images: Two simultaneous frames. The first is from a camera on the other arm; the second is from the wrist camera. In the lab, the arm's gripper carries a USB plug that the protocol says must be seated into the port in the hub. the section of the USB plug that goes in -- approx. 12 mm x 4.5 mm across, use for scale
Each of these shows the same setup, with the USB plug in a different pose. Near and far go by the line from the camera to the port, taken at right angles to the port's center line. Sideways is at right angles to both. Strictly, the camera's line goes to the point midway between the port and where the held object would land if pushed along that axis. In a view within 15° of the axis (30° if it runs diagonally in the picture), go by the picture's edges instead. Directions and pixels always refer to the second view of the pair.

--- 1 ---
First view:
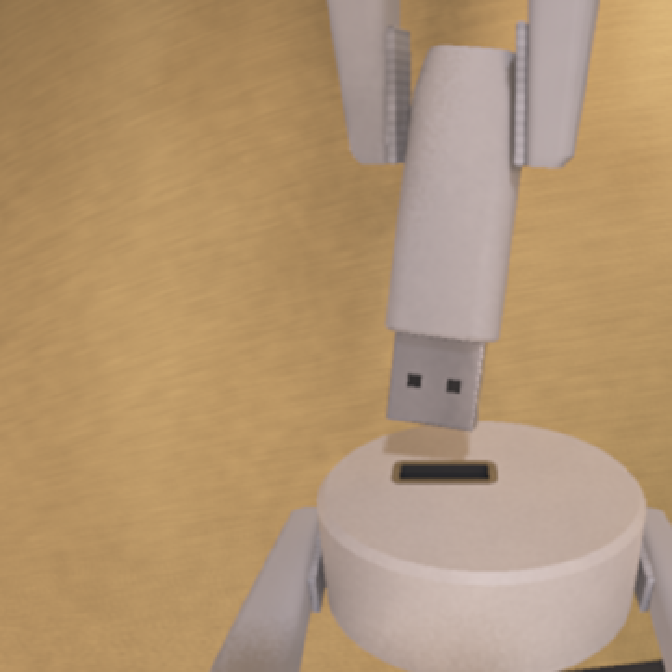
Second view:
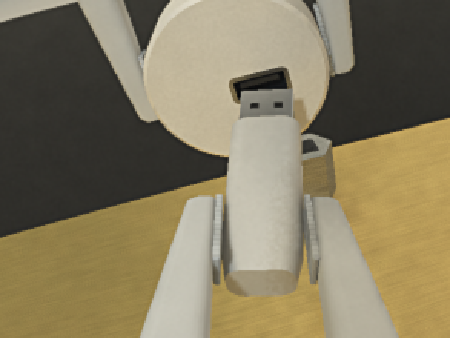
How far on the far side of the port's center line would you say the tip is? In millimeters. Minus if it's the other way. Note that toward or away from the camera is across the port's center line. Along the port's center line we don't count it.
-0.7

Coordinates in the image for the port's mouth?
[260, 85]

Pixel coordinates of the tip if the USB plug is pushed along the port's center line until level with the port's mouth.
[266, 82]

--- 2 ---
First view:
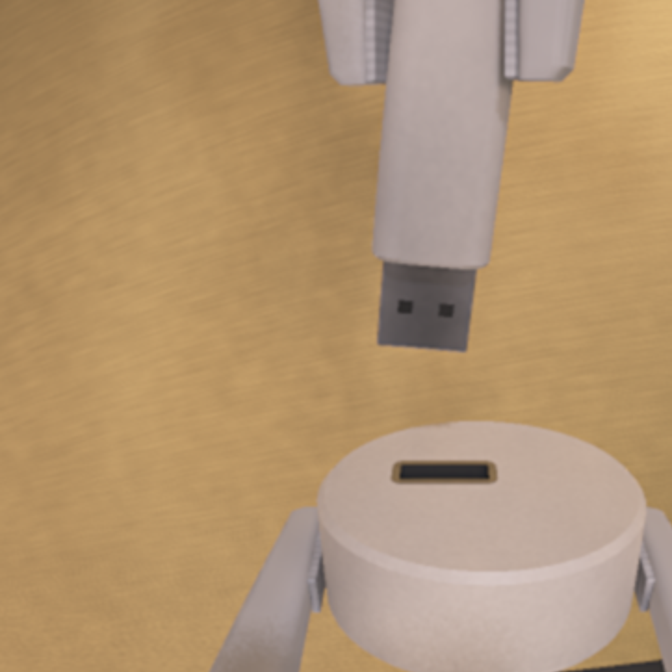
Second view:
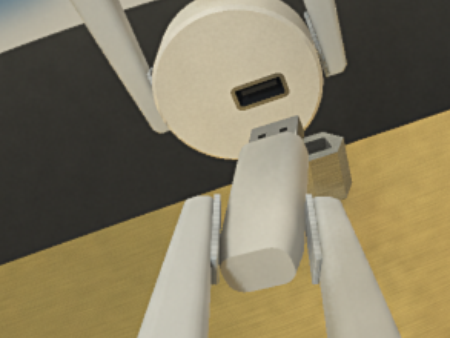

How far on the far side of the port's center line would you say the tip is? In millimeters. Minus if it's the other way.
1.8

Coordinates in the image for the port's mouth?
[260, 92]

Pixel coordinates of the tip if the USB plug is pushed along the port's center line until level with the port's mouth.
[274, 97]

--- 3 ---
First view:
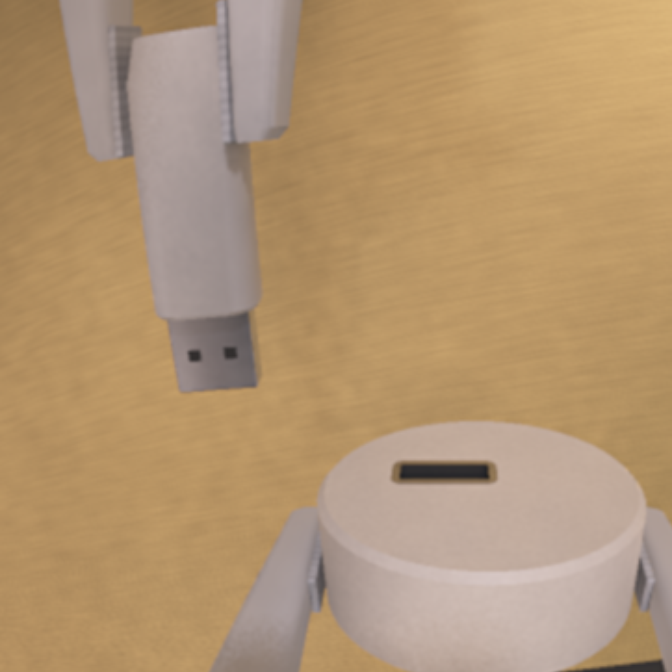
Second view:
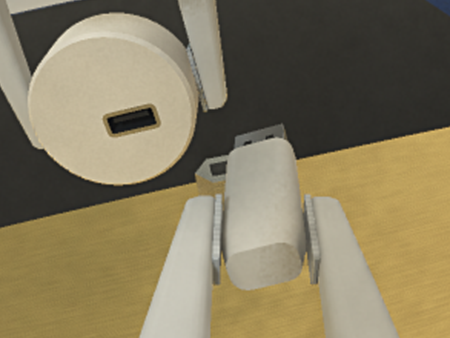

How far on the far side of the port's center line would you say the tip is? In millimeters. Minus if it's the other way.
-6.6

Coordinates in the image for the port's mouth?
[131, 120]

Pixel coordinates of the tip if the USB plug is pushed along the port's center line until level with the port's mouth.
[260, 115]

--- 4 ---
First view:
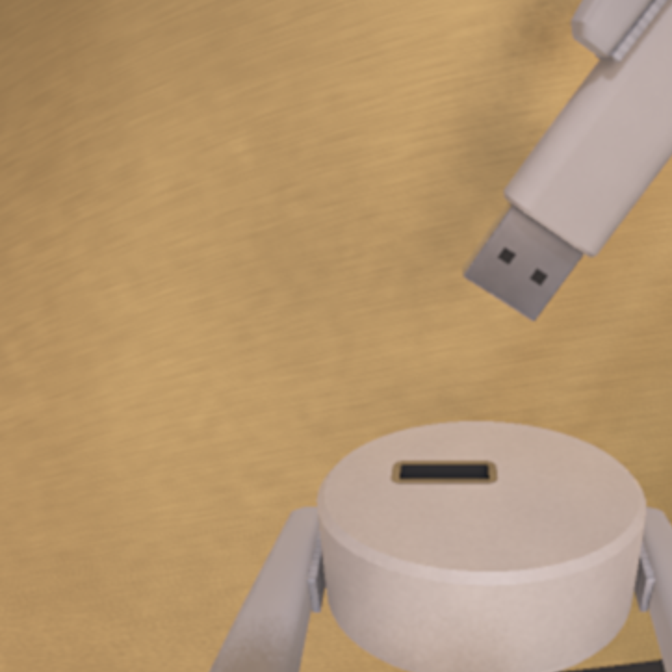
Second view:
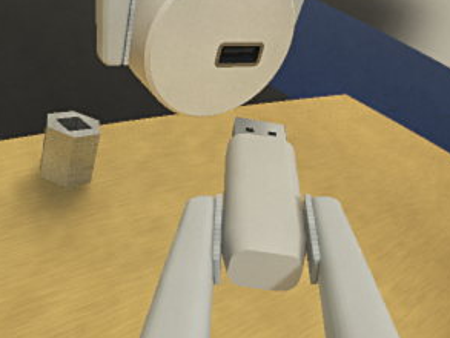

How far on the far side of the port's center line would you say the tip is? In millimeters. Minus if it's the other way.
-1.3

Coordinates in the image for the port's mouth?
[239, 54]

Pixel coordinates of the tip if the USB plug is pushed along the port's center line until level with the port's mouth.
[209, 83]

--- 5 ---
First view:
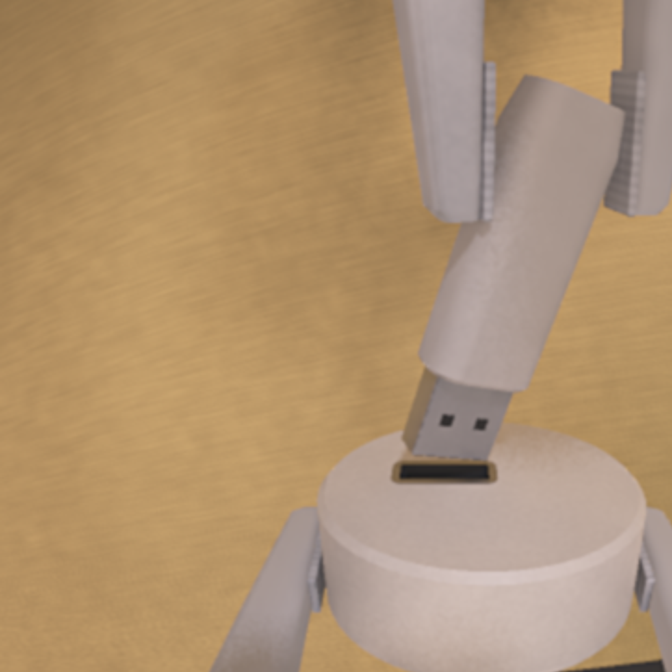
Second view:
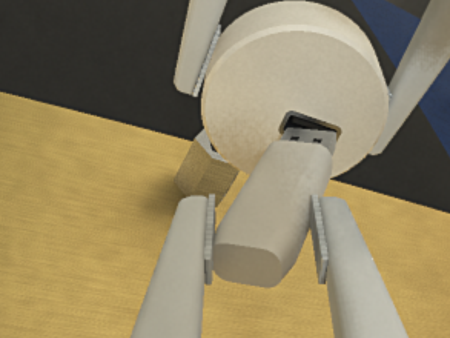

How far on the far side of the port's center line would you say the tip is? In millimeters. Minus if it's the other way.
-0.2

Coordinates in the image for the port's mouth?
[310, 130]

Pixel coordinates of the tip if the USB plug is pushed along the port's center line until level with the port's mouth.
[310, 129]

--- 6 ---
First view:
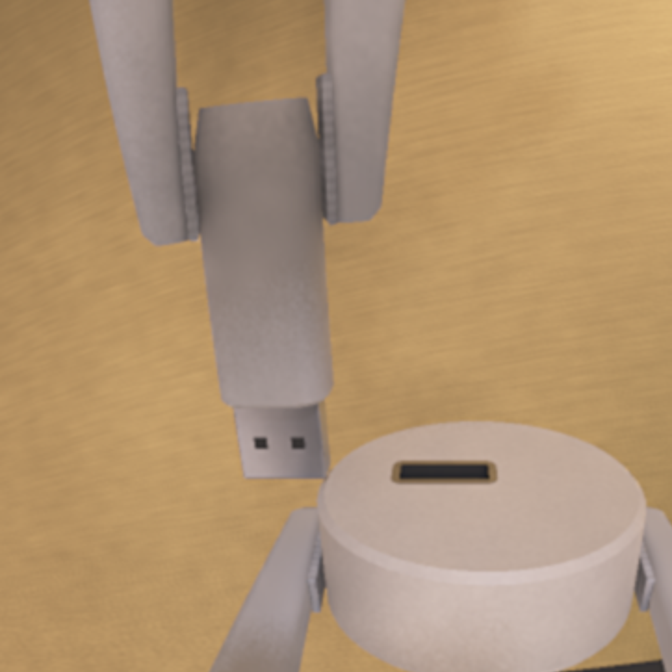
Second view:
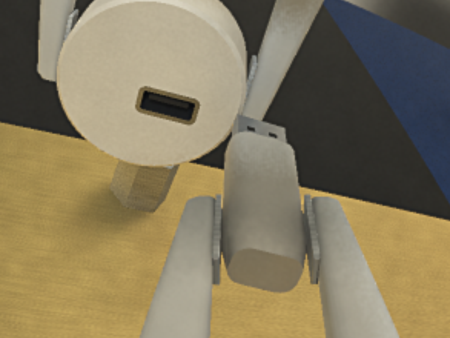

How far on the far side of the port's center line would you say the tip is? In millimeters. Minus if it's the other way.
3.3

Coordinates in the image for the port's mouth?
[167, 105]

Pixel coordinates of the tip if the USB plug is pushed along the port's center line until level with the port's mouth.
[258, 127]
